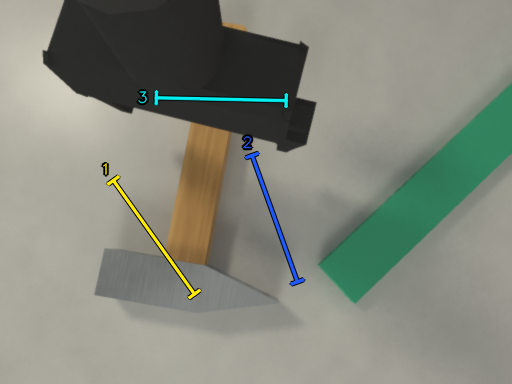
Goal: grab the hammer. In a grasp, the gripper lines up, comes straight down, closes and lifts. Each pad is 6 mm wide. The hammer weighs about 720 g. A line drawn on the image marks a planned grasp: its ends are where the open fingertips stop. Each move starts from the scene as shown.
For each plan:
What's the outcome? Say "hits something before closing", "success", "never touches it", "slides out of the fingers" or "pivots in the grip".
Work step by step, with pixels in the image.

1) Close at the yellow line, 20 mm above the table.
Open fingertips: (113, 180) and (194, 294)
Way in: a finger hits the hammer at (189, 299).
Answer: hits something before closing

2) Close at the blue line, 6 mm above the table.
Open fingertips: (252, 155) and (297, 281)
Way in: clear.
Between the pads: nothing. They close 17 mm to the side of it.
Answer: never touches it
